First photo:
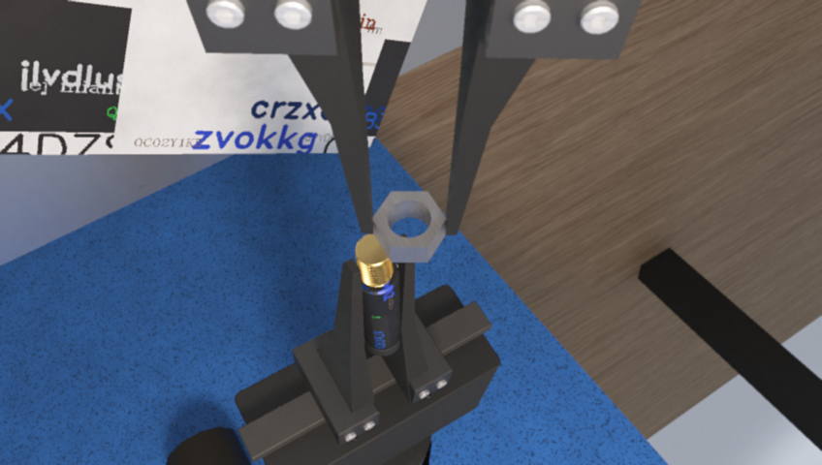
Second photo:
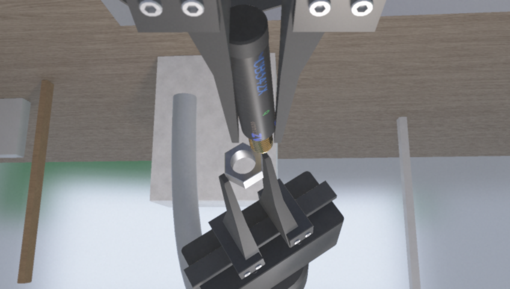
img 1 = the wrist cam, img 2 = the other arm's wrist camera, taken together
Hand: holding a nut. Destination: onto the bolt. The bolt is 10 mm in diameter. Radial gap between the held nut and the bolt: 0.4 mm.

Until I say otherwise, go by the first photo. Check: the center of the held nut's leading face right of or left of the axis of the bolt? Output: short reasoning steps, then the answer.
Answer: Leading end at (409, 235), bolt at (373, 249)
Gap along the axis ≈ 7.5 mm
Pushed straight on, it lands at (409, 248)
Its miss has a component of 36.5 px right
Scale that way ≈ 3.74 px/mm
Offset = 36.5 / 3.74 = 9.8 mm
Answer: right

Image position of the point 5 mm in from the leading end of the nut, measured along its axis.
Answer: (409, 225)

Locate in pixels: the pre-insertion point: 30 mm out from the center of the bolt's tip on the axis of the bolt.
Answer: (367, 191)

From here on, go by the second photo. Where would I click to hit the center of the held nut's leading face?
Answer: (243, 161)

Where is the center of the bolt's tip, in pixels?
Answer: (261, 143)

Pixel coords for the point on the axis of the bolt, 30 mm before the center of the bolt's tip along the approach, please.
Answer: (266, 170)

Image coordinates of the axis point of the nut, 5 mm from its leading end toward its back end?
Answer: (244, 165)

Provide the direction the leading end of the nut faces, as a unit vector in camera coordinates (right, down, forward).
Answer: [-0.08, -0.40, -0.91]

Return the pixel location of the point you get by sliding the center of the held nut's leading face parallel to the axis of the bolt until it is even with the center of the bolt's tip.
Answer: (241, 154)

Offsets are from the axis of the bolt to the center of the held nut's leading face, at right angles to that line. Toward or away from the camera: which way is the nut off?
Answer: Toward the camera

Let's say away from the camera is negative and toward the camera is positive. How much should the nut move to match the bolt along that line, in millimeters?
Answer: -3.1 mm
